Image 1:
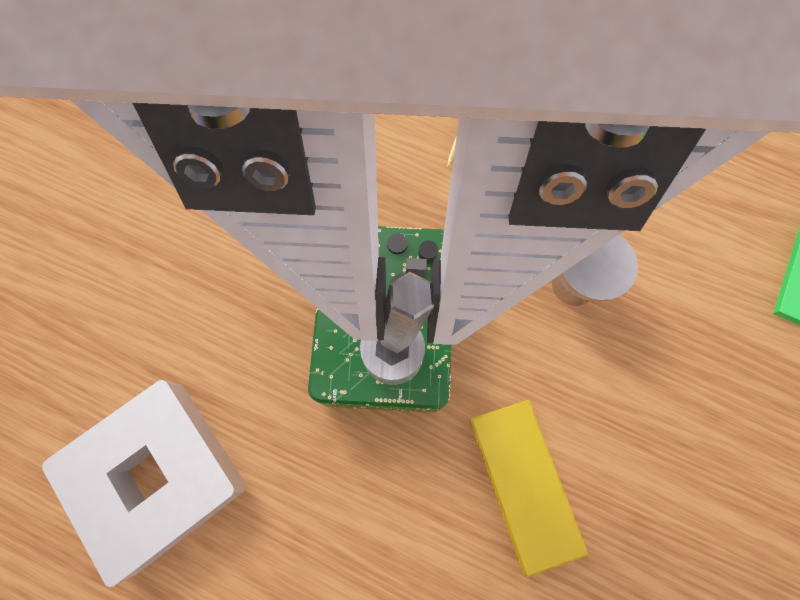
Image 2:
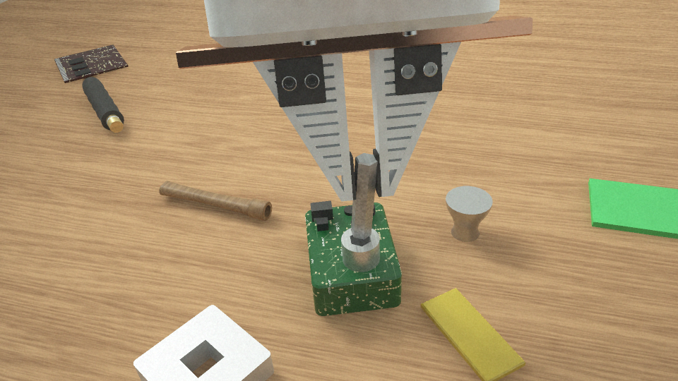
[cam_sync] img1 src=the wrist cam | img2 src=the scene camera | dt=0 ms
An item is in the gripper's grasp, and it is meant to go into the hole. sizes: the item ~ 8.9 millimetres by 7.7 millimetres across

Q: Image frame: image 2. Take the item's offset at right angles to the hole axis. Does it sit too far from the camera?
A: Yes.
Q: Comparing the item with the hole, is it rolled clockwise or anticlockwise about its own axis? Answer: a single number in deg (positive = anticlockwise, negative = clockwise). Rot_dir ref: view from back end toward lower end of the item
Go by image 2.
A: 7.2
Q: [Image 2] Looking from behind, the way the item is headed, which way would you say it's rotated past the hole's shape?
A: Counterclockwise.
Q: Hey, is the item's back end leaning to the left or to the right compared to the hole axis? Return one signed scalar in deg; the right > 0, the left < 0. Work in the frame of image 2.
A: 4.7
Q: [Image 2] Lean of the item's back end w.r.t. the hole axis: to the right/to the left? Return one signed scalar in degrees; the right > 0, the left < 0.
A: 4.7
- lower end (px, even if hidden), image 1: (395, 336)
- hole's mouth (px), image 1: (392, 347)
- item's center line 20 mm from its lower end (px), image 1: (402, 318)
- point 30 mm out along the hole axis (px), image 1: (390, 319)
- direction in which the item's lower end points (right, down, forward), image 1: [-0.08, 0.26, 0.96]
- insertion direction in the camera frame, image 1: [0.00, 0.27, 0.96]
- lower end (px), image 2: (361, 233)
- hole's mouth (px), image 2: (360, 238)
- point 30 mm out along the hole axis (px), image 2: (358, 182)
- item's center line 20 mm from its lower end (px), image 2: (363, 196)
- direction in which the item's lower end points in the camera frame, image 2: [-0.03, 0.79, 0.61]
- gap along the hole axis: 0.5 mm
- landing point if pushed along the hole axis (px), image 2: (361, 234)
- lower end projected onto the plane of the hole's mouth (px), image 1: (395, 336)
